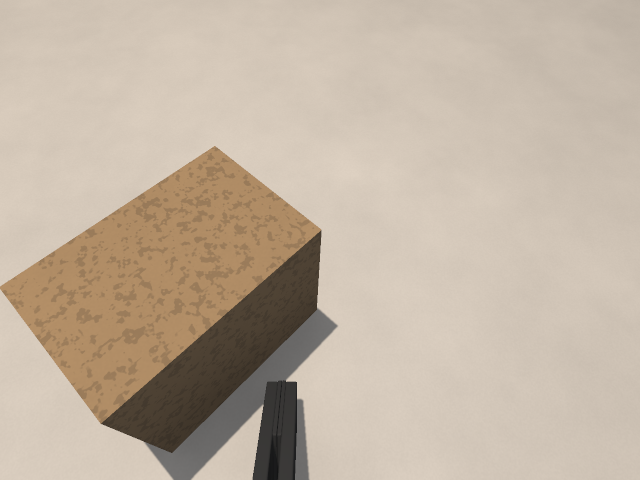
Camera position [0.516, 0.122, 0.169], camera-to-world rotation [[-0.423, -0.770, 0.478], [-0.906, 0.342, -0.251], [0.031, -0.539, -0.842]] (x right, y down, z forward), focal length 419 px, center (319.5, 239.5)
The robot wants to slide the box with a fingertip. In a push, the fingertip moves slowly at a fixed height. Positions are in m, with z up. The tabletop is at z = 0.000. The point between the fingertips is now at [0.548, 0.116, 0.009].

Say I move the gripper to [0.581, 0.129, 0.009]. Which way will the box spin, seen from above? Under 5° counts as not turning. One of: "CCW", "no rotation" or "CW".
no rotation
